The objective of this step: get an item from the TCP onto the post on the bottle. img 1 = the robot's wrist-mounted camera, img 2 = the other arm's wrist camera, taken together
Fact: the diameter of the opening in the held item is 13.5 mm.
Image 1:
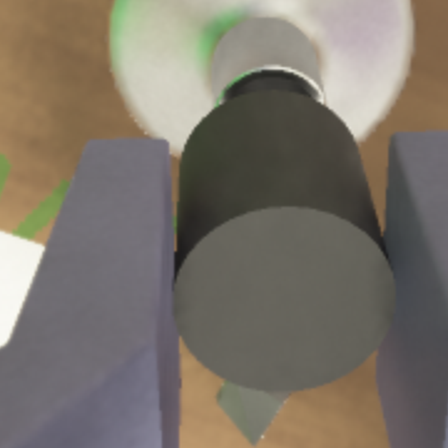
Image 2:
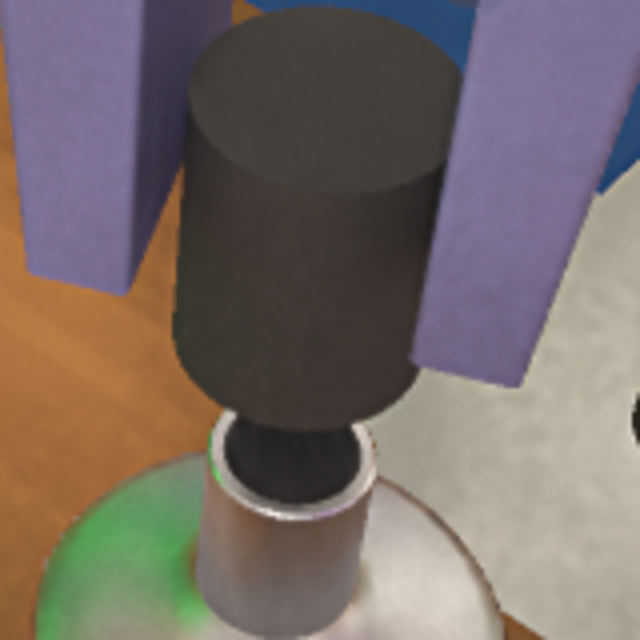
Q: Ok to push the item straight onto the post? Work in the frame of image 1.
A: Yes. It's lined up and straight, so push it straight on.
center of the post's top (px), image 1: (271, 121)
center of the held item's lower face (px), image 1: (269, 172)
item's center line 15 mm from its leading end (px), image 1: (279, 262)
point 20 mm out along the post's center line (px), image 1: (283, 224)
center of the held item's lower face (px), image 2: (297, 337)
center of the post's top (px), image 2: (292, 450)
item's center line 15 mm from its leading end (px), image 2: (320, 167)
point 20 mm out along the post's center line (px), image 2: (320, 243)
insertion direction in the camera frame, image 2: [0.01, 0.68, 0.73]
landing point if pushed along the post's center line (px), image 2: (283, 446)
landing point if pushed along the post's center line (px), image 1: (264, 120)
